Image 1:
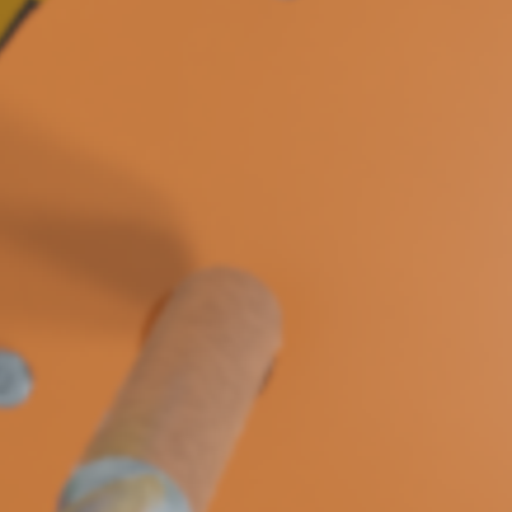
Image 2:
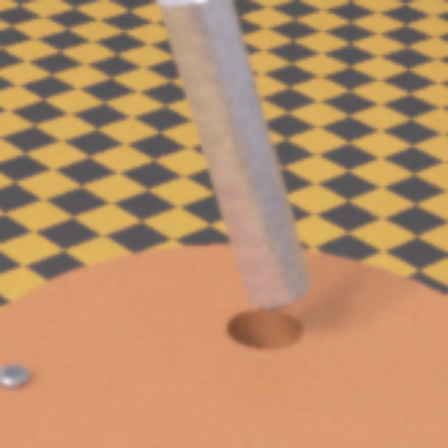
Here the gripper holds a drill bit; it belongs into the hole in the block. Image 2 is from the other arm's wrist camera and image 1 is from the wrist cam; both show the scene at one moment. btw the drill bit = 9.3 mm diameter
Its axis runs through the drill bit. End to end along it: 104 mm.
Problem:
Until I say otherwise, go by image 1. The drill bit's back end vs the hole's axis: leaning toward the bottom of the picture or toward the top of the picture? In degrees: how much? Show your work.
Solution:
Leading end at [226, 318]
30 mm back along its center line: [163, 443]
If it were straight, that would be at [143, 320]
The difference has a component of 123.8 px toward the bottom of the picture
At about 14.01 px/mm, that's 123.8 / 14.01 = 8.8 mm
Its back end leans asin(8.8 / 30) = 17° that way, so its leading end points toward the top of the picture
Answer: Down, 17°
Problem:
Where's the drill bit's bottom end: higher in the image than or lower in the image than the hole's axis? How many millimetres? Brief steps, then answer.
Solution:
Leading end at [226, 318], hole at [207, 349]
Gap along the axis ≈ 7.7 mm
Pushed straight in, it lands at [244, 318]
Its miss has a component of 31.5 px toward the top of the picture
Scale that way ≈ 12.15 px/mm
Offset = 31.5 / 12.15 = 2.6 mm
Answer: Higher, 2.6 mm
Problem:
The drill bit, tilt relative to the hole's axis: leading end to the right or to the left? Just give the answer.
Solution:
Left
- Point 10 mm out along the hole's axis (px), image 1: [181, 351]
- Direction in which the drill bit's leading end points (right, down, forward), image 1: [0.00, -0.43, 0.90]
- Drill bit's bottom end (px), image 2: [281, 296]
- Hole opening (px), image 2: [265, 329]
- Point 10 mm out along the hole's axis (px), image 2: [268, 268]
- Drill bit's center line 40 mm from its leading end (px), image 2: [204, 33]
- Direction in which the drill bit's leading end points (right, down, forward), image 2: [0.27, 0.81, 0.52]
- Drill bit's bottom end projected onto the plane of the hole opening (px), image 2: [278, 342]
